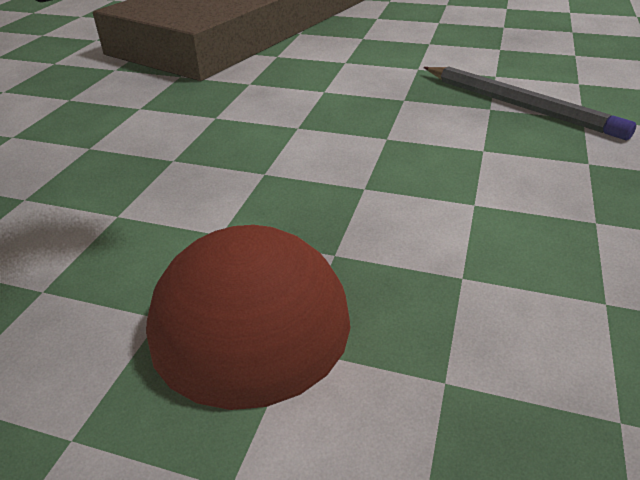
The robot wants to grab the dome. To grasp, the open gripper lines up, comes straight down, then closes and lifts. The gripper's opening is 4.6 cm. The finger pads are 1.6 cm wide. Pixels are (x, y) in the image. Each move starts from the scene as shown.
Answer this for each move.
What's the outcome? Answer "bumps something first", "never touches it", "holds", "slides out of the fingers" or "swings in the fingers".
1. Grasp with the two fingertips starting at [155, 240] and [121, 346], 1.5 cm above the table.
slides out of the fingers
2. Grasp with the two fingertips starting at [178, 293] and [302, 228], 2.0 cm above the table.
bumps something first
